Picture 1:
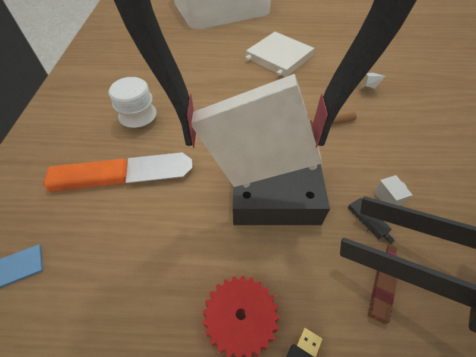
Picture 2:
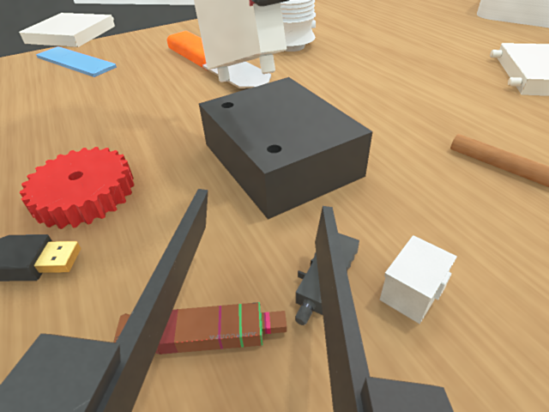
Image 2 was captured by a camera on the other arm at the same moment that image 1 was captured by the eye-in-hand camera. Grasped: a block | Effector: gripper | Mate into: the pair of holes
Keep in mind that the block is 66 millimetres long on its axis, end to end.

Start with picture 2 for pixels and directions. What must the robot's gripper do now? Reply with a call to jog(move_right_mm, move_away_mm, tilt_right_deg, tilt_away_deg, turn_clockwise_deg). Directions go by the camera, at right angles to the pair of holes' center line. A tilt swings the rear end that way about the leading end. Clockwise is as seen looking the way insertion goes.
jog(0.1, -2.3, 5, -24, 0)

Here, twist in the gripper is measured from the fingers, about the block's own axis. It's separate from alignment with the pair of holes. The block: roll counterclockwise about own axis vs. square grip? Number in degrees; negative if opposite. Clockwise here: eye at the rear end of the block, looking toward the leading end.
-1
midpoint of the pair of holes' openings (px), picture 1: (278,195)
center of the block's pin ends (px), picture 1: (278,176)
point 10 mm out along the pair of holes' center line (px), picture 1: (280,187)
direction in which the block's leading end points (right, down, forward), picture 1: [0.40, 0.61, 0.68]
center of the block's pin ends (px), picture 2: (244,77)
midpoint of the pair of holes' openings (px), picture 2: (248,125)
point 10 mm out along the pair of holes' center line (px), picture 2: (247,105)
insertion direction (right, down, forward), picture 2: [0.05, 0.75, 0.66]
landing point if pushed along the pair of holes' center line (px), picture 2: (248,122)
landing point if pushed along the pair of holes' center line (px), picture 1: (275,194)
